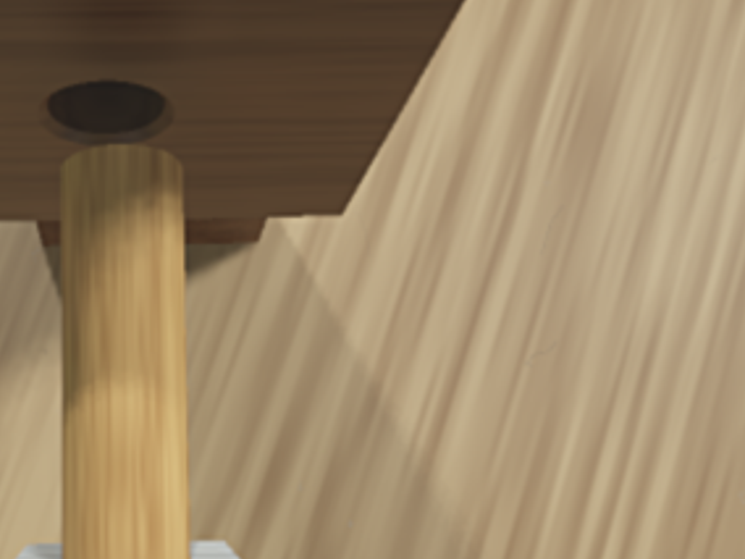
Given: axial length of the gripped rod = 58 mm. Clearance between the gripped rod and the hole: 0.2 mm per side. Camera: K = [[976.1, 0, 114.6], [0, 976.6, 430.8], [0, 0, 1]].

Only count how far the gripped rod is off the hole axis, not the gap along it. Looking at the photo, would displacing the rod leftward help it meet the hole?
Yes

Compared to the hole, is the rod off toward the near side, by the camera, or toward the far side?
Toward the near side, 4.4 mm.

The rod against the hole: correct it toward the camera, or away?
away

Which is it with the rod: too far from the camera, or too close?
Too close to the camera, 4.4 mm.
